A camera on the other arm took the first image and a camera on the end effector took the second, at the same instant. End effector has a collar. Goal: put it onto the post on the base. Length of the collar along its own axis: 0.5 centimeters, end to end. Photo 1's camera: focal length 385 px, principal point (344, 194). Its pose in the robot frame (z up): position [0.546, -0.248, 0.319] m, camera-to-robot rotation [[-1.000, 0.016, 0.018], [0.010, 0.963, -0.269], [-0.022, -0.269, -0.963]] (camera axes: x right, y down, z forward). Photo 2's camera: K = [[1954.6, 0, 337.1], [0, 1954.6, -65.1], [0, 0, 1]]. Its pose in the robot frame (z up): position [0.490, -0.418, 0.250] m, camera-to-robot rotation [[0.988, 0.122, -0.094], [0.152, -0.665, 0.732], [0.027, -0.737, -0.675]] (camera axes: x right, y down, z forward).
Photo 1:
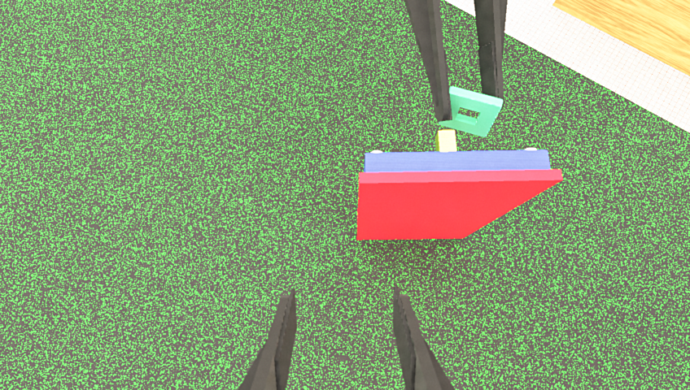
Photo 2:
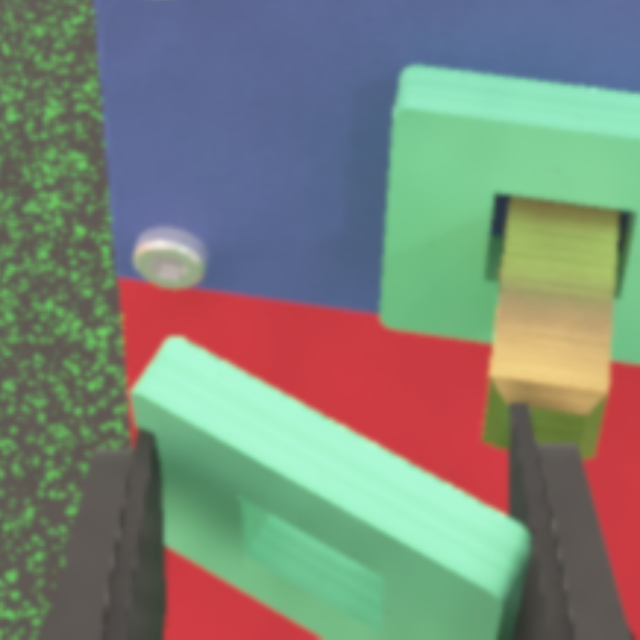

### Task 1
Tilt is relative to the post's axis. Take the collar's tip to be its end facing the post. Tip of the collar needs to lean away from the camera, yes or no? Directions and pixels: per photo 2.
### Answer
Yes
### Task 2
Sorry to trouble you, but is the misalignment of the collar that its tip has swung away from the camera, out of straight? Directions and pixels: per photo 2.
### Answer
No
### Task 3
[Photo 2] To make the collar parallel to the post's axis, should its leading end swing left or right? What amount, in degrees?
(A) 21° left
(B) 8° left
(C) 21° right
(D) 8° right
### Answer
A
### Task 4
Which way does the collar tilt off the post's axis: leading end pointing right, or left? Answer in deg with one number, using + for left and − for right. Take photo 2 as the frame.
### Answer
-21
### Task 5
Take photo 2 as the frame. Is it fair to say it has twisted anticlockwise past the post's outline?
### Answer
No
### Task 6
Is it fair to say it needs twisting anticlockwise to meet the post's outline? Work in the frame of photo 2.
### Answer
Yes
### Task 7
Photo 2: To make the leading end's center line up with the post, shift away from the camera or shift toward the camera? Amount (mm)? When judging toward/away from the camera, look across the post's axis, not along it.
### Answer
0.1 mm away
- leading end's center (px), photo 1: (467, 116)
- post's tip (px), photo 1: (444, 131)
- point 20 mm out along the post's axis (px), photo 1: (441, 98)
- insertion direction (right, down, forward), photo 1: [0.01, 0.96, -0.27]
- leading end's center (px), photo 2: (346, 508)
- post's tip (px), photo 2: (541, 432)
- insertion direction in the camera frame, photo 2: [0.15, -0.66, 0.73]
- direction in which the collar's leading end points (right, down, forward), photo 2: [0.50, -0.68, 0.53]
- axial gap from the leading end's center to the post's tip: 8.7 mm
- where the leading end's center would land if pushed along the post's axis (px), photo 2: (363, 404)
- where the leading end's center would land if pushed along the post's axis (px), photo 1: (469, 131)
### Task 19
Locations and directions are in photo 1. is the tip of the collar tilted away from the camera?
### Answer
no
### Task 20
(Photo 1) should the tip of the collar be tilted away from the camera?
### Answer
yes
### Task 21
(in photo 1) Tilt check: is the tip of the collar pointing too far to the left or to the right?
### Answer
left
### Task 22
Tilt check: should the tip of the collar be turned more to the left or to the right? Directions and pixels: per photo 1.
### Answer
right
